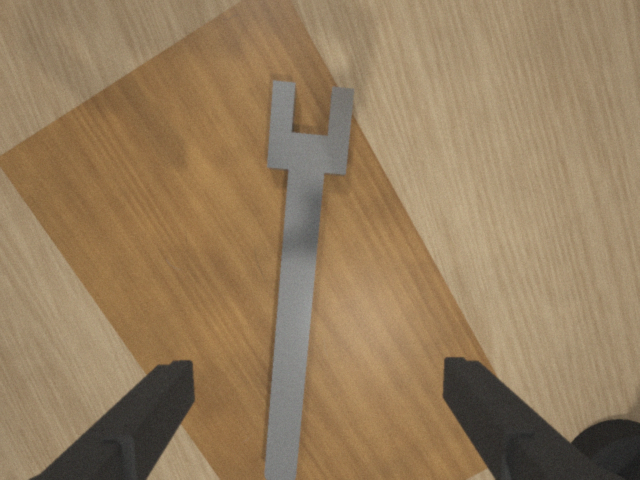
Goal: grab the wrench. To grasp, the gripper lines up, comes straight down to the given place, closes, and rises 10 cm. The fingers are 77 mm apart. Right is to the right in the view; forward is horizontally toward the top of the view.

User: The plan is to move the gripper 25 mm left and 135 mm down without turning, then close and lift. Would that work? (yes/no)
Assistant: yes
